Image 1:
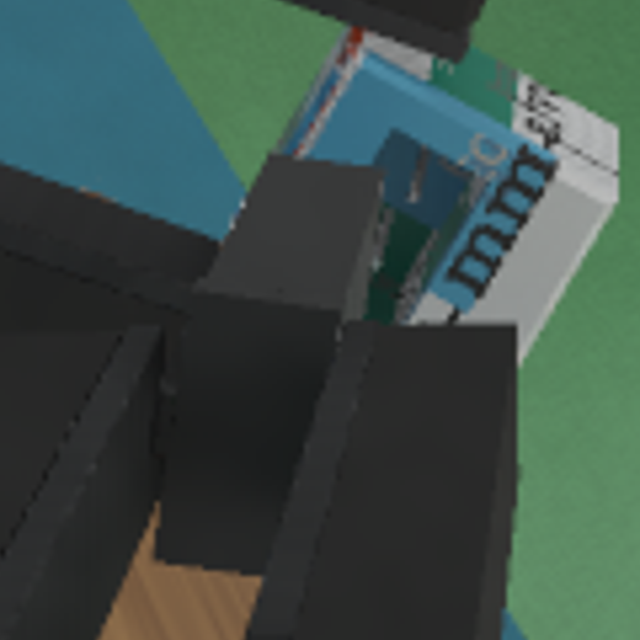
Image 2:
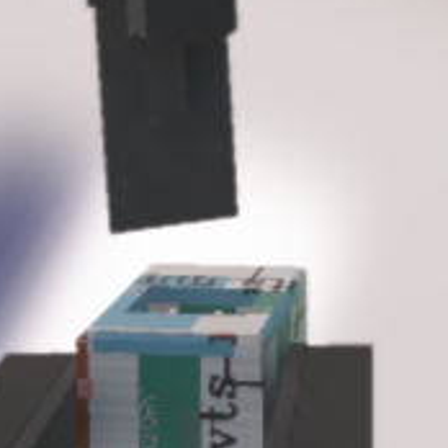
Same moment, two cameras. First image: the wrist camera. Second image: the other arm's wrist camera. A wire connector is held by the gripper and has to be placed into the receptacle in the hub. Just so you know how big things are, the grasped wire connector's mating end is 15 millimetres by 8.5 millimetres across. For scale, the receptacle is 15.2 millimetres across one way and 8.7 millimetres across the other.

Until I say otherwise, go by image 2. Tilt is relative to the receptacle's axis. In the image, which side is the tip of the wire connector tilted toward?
Right

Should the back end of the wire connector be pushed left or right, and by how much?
Right, 3°

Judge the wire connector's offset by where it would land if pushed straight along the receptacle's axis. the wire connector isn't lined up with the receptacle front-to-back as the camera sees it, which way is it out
forward, toward the camera

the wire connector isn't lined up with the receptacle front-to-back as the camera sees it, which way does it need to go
back, away from the camera

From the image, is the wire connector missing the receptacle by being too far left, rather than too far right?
Yes

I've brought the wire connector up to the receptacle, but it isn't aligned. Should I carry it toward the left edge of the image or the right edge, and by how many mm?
The right edge, 2 mm

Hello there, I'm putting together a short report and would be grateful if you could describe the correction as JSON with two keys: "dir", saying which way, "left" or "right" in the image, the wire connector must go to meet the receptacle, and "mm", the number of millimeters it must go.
{"dir": "right", "mm": 2}
